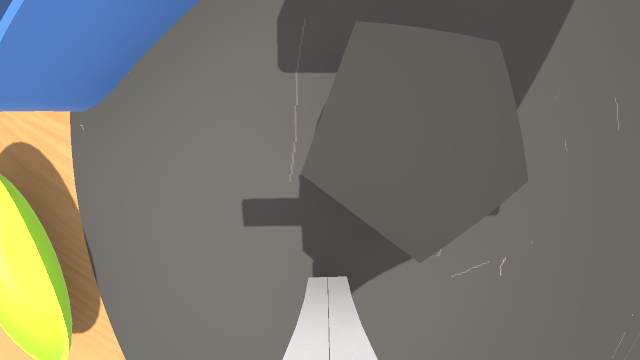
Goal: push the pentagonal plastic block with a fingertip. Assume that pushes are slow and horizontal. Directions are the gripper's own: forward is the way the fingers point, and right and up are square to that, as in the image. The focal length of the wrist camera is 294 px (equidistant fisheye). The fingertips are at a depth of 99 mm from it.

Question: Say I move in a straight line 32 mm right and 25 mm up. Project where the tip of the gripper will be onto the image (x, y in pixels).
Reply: [422, 222]

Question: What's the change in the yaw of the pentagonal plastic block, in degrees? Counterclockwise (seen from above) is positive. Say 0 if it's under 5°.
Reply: 22
